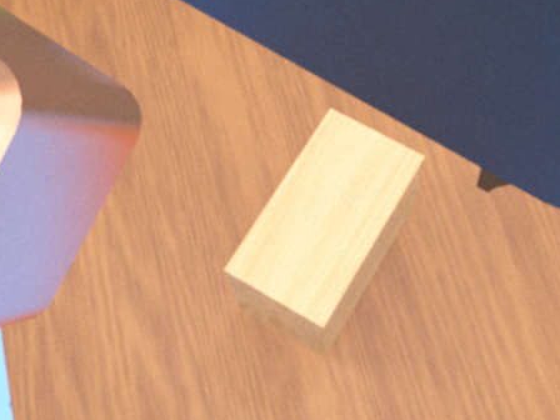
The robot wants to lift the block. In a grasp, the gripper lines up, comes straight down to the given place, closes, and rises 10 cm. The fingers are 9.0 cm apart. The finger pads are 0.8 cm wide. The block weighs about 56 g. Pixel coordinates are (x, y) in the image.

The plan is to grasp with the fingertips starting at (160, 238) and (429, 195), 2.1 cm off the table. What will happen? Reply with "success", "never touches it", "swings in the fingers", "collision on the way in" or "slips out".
success
